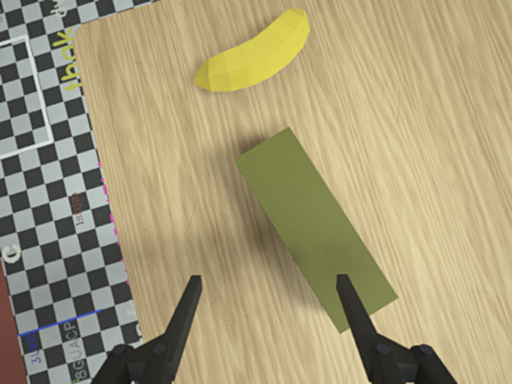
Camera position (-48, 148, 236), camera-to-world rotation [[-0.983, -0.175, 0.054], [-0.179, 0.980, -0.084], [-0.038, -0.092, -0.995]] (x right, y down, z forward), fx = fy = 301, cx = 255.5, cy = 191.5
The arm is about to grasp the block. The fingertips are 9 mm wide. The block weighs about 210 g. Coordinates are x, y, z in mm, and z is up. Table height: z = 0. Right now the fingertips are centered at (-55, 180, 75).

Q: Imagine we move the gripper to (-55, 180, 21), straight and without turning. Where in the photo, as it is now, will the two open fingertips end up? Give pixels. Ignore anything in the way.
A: (218, 266) and (318, 265)

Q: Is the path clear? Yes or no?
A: No
